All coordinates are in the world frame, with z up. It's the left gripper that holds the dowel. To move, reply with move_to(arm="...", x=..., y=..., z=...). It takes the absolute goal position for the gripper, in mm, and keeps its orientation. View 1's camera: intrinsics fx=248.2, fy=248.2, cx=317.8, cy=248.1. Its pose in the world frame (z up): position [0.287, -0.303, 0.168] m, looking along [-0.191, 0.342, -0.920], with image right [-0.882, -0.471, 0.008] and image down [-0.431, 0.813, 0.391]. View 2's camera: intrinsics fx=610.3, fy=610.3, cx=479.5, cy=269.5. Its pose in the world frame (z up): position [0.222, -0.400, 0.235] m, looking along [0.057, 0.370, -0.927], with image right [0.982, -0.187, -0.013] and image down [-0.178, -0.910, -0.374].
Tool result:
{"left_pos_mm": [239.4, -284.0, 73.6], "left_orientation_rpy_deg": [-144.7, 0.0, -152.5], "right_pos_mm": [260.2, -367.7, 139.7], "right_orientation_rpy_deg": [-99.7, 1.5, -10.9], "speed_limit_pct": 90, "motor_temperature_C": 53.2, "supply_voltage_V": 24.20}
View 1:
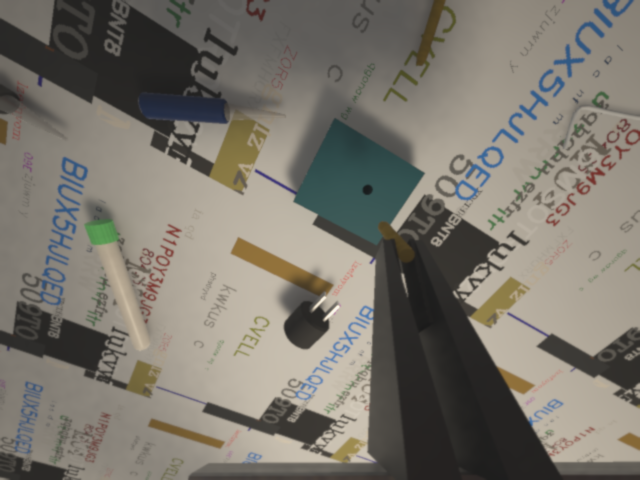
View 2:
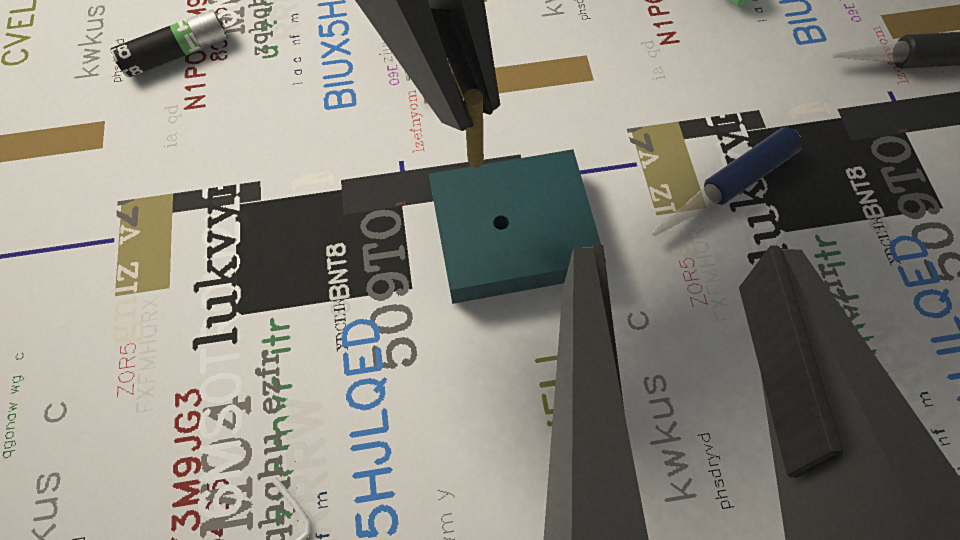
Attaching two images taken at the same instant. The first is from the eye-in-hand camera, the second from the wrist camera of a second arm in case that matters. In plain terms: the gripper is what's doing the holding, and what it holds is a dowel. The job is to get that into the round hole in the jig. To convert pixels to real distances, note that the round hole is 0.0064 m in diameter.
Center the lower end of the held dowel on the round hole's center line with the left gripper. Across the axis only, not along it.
move_to(arm="left", x=247.2, y=-293.6, z=73.6)
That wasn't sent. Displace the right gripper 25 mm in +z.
move_to(arm="right", x=260.2, y=-367.7, z=164.7)
